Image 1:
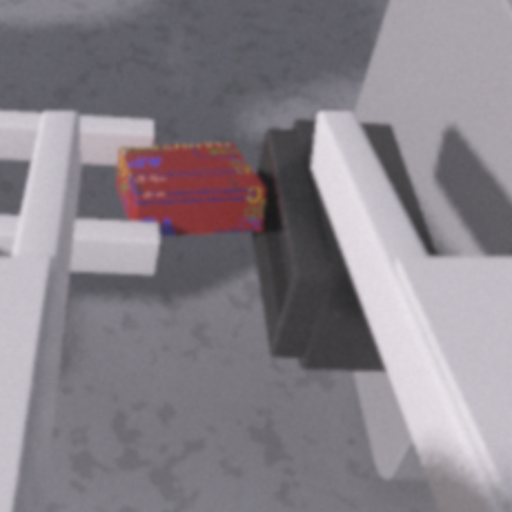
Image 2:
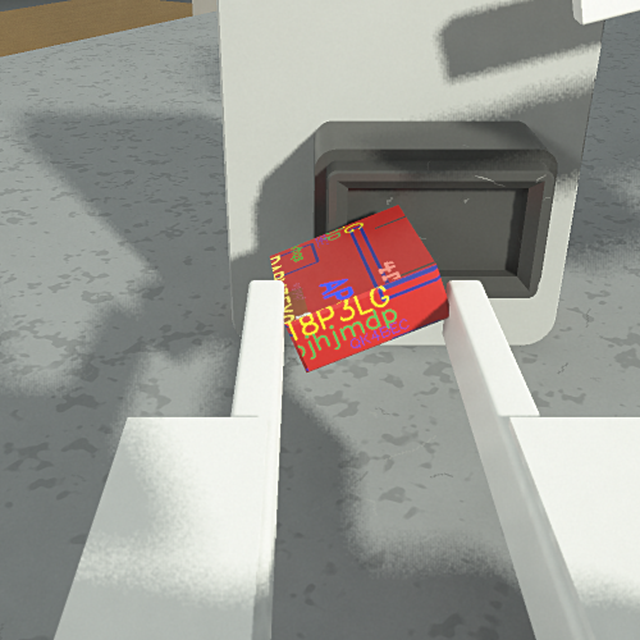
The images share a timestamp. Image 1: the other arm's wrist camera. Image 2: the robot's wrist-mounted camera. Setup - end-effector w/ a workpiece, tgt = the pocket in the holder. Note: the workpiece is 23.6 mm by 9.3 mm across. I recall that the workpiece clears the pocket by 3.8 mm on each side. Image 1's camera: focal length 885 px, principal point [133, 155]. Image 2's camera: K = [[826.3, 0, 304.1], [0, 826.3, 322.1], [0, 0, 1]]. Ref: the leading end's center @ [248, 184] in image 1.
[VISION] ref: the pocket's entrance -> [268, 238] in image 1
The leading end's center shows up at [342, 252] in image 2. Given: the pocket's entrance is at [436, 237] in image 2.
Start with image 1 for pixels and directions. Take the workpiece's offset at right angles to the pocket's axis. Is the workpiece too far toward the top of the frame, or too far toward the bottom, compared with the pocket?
Too far toward the top
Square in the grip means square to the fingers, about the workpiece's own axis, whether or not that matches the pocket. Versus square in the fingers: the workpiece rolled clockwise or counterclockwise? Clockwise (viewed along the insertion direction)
counterclockwise
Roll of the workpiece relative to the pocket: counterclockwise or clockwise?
counterclockwise
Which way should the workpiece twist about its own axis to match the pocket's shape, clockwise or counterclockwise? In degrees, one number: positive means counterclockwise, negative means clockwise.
-20.6
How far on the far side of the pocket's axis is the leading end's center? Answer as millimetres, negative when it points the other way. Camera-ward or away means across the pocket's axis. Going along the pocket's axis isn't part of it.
13.0
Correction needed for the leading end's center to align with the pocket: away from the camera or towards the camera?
towards
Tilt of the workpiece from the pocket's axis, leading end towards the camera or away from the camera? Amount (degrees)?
away, 5.2°
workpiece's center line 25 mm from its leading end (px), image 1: [127, 190]
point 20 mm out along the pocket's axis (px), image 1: [163, 234]
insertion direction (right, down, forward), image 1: [1.00, 0.04, 0.06]
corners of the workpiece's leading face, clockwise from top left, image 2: [273, 256], [395, 207], [409, 248], [290, 295]
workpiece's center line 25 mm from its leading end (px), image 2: [369, 319]
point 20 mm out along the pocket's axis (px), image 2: [454, 289]
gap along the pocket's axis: 1.7 mm
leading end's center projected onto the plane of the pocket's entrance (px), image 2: [341, 248]
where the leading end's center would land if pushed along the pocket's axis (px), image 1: [256, 185]
